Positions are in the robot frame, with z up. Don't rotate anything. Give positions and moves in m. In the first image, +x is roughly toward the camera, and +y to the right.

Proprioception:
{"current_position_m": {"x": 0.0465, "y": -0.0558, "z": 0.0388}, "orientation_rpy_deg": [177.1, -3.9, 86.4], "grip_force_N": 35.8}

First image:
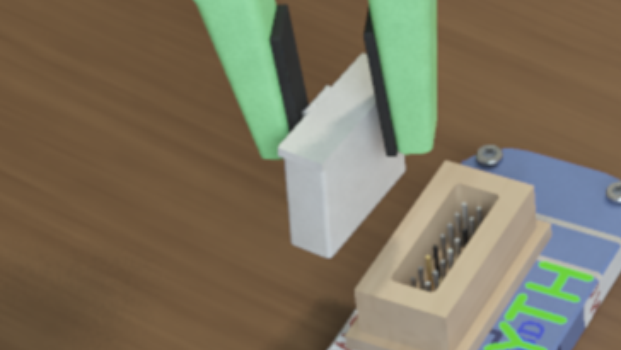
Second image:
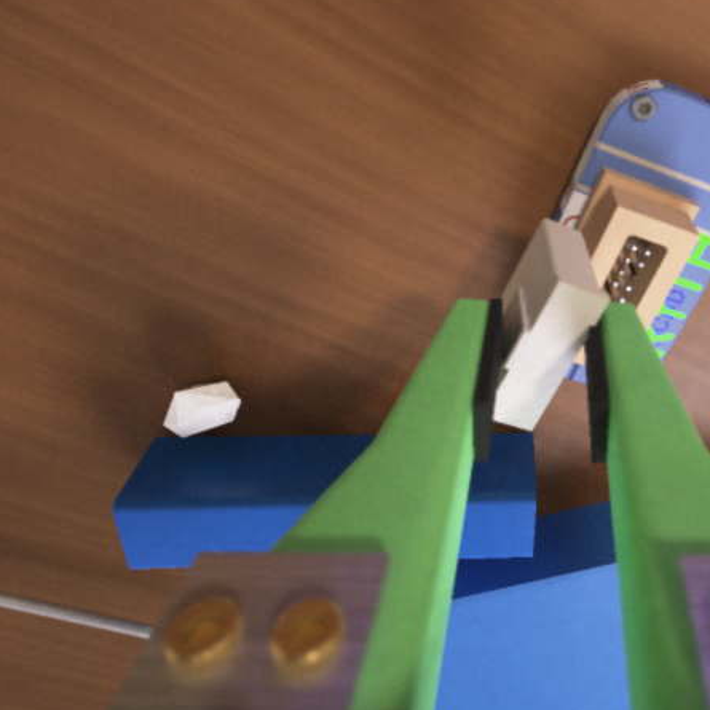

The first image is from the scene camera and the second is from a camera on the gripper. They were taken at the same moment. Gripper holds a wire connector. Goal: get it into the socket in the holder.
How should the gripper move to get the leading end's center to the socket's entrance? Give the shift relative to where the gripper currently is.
{"x": 0.0064, "y": 0.0176, "z": -0.0023}
